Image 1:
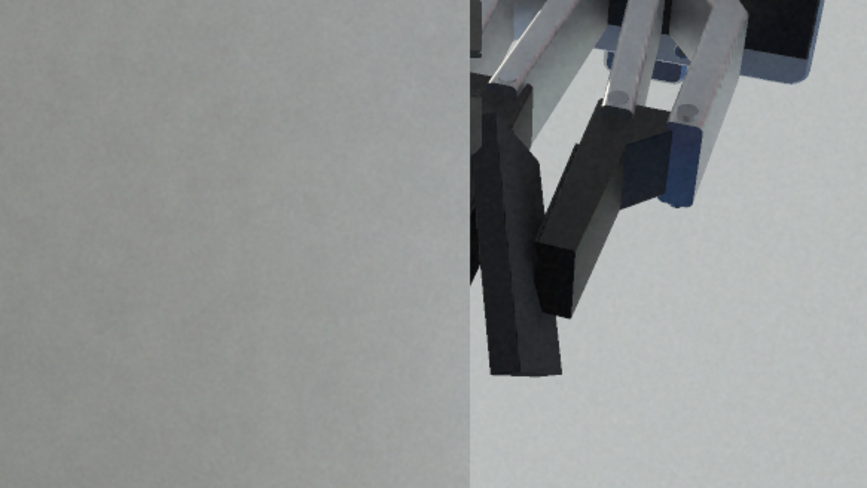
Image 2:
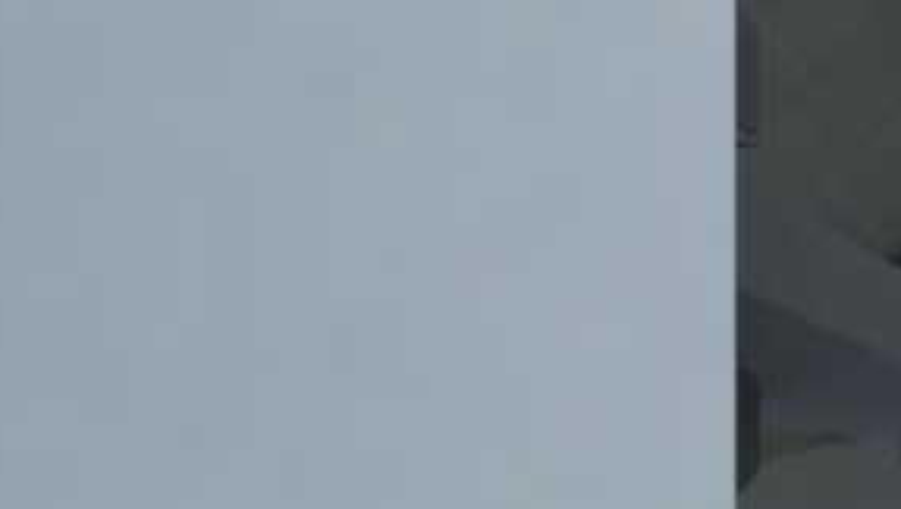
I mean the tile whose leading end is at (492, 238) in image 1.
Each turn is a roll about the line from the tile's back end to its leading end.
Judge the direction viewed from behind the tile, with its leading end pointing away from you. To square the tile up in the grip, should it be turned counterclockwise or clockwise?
counterclockwise

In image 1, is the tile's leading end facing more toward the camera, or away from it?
toward
